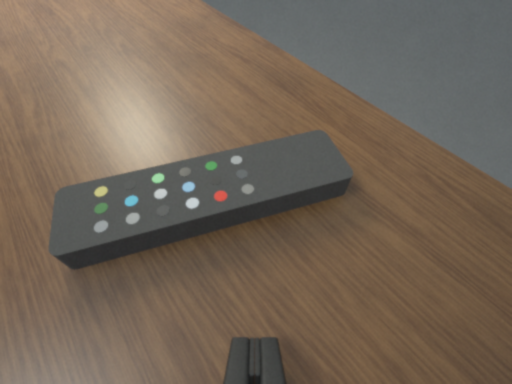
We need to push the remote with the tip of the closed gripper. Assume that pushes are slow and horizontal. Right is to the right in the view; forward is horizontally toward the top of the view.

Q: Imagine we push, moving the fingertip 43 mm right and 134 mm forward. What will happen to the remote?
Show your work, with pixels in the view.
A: The push goes from (254, 347) to (315, 137).
In the view, it goes mostly up.
The center of mass is at (211, 191).
The push's line passes right of the center of mass.
Pushing up, right of the center of mass, turns it counterclockwise.
Answer: It slides, and turns counterclockwise by about 25° (seen from above).
